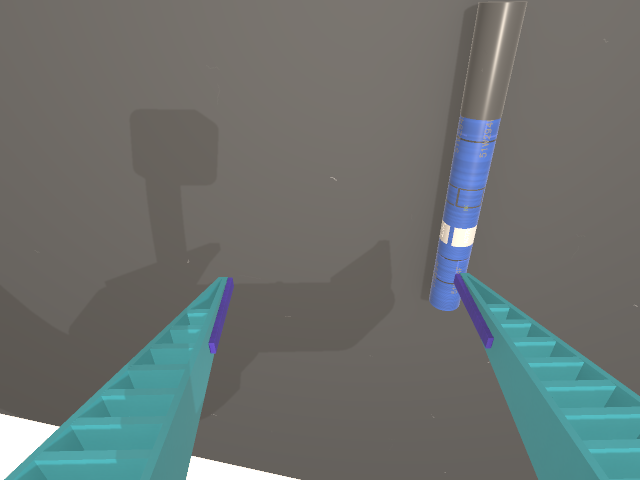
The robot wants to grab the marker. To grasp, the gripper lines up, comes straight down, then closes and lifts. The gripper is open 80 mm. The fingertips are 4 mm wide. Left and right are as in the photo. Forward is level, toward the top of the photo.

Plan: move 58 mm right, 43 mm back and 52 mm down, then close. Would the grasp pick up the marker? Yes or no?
Yes

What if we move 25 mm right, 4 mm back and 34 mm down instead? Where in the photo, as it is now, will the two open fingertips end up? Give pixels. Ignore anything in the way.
(303, 240) and (484, 237)

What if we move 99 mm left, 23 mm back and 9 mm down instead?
(1, 315) and (197, 312)

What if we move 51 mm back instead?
(247, 375) and (432, 372)

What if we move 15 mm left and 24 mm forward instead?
(178, 222) and (421, 219)
